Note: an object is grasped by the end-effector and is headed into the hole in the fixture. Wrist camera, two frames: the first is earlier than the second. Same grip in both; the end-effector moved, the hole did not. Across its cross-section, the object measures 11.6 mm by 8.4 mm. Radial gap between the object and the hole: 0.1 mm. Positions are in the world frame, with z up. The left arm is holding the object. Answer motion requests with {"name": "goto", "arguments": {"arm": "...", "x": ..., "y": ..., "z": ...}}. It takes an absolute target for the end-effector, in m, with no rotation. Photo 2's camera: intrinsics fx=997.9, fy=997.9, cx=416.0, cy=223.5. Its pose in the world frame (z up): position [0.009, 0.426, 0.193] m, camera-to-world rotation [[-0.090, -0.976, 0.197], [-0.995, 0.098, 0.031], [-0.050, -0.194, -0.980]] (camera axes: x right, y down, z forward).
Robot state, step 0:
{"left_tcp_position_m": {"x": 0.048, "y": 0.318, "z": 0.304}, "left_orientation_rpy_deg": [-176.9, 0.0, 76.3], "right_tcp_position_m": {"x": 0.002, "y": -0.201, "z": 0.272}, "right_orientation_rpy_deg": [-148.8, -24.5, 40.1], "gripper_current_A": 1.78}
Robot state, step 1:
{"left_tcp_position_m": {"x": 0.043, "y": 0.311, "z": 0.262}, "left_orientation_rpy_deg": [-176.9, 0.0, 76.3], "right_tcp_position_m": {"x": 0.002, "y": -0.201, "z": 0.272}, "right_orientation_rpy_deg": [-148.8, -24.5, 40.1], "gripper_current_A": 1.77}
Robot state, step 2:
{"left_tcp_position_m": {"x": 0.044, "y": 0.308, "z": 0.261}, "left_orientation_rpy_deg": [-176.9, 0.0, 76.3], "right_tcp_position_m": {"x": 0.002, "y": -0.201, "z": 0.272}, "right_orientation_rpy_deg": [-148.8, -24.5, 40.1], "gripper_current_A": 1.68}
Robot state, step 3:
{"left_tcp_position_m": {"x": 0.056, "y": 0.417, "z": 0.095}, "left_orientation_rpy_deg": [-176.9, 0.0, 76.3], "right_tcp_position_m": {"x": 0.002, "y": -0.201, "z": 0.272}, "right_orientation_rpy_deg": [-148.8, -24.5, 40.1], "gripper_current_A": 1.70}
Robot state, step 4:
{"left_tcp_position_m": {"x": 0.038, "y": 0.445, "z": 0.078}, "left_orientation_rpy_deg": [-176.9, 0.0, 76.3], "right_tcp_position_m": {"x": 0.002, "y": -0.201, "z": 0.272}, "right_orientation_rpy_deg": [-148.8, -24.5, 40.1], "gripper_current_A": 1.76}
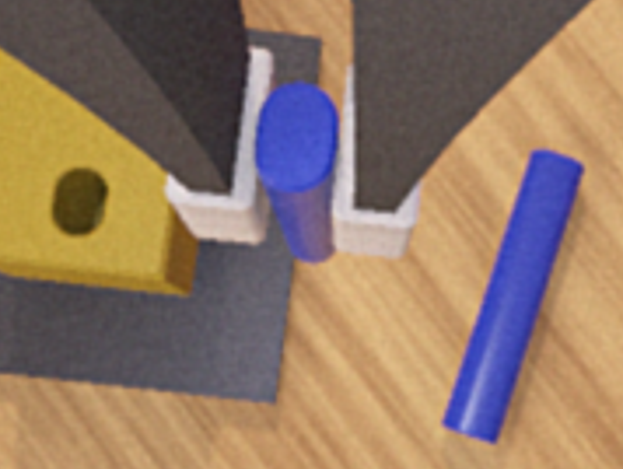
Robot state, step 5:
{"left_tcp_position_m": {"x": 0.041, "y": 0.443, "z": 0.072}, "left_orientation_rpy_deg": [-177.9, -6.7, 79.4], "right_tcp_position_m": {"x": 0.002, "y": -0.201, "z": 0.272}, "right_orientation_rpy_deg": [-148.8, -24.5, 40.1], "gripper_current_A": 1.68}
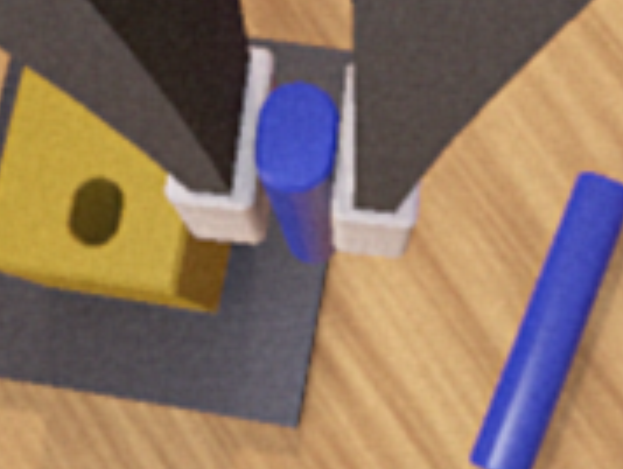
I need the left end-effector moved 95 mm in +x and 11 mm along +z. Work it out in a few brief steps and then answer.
Now at {"x": 0.041, "y": 0.443, "z": 0.072}
Move by {"x": 0.095, "y": 0.000, "z": 0.011}
x: 0.041 + 0.095 = 0.136
y: 0.443 + 0.000 = 0.443
z: 0.072 + 0.011 = 0.083
Answer: {"name": "goto", "arguments": {"arm": "left", "x": 0.136, "y": 0.443, "z": 0.083}}
